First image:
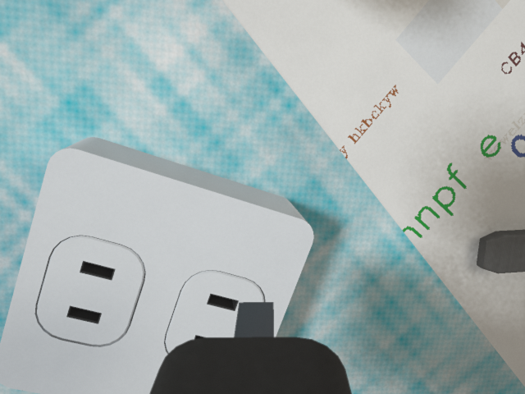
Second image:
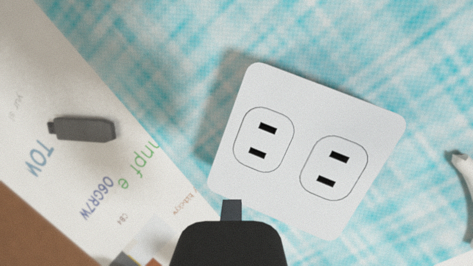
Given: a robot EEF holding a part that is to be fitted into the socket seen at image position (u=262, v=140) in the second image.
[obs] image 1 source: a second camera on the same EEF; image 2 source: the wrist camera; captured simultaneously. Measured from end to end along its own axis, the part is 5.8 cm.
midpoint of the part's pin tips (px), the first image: (257, 335)
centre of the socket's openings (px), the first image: (215, 323)
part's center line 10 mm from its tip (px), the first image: (255, 370)
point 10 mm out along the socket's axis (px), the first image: (217, 343)
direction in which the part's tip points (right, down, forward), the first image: [0.02, -0.26, 0.97]
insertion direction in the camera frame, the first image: [-0.16, -0.24, 0.96]
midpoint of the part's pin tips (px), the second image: (232, 217)
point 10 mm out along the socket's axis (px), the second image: (260, 147)
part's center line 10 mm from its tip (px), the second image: (231, 237)
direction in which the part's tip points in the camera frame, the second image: [0.02, -0.26, 0.97]
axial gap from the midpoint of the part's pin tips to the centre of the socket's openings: 35.0 mm
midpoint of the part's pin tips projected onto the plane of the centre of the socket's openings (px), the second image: (247, 174)
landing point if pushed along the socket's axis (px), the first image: (238, 262)
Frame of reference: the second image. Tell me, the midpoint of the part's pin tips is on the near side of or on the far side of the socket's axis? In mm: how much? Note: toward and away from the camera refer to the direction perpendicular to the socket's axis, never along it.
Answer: 18.2 mm to the far side
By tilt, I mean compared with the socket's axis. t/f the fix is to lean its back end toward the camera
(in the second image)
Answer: false
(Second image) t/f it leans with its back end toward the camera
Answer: true
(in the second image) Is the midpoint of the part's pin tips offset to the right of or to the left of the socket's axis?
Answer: left
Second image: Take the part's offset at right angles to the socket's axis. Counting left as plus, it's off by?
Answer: 1.6 mm
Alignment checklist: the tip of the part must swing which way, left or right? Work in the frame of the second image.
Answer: right
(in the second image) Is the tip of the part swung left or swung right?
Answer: It's swung left.
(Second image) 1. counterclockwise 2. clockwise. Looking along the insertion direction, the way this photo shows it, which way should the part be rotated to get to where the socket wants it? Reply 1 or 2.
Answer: 2
